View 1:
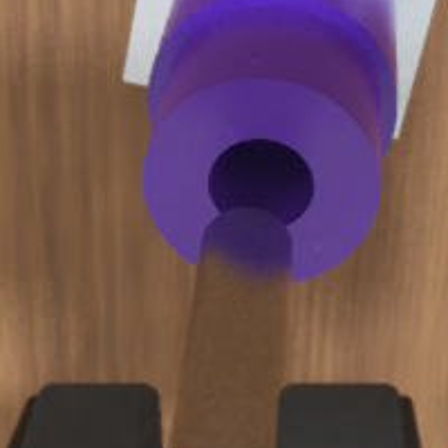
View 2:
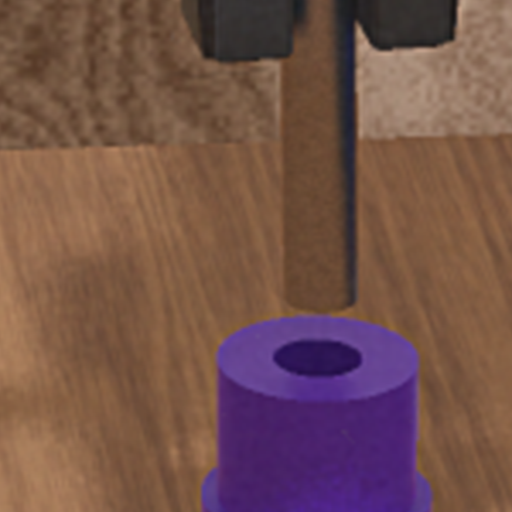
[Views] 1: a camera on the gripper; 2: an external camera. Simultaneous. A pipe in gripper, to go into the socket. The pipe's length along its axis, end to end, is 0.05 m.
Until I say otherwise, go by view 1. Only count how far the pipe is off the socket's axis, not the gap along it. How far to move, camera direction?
3.5 mm toward the camera.

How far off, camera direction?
3.5 mm too far from the camera.

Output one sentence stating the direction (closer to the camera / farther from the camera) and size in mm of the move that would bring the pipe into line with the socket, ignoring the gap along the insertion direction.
Move it 3.5 mm closer to the camera.

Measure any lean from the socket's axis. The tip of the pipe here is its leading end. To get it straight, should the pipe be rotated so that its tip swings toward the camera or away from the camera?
Toward the camera
